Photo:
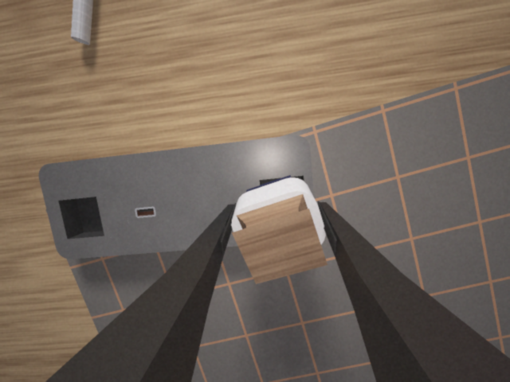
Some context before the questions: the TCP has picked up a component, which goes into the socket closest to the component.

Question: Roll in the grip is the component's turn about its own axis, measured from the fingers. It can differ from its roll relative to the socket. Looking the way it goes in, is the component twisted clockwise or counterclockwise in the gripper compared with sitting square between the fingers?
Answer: It's twisted counterclockwise in the gripper.
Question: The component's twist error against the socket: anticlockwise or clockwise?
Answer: The twist error is anticlockwise.
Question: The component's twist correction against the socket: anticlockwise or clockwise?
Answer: The twist correction is clockwise.
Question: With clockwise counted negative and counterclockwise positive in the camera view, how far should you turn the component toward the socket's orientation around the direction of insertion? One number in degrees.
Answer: -13.9°
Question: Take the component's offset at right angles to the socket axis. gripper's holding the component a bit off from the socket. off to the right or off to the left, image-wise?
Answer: to the left
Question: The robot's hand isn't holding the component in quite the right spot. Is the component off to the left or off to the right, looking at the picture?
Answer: It's off to the left.
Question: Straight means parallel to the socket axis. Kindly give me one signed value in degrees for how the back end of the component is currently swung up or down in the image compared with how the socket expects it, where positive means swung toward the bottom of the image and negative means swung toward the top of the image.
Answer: +12.5°
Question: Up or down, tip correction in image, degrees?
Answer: Down 12.5°
